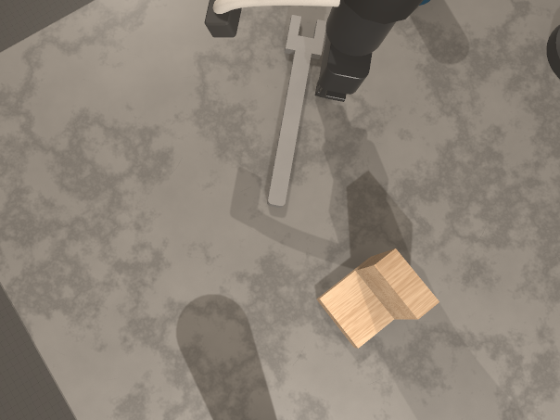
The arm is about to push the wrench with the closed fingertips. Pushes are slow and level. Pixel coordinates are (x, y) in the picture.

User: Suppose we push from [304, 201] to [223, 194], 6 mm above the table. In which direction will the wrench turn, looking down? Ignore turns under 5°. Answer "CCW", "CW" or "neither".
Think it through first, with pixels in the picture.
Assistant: In the picture, it goes mostly left.
The center of mass is at [294, 101].
The push's line passes below the center of mass.
Pushing left, below the center of mass, turns it clockwise.
Answer: CW
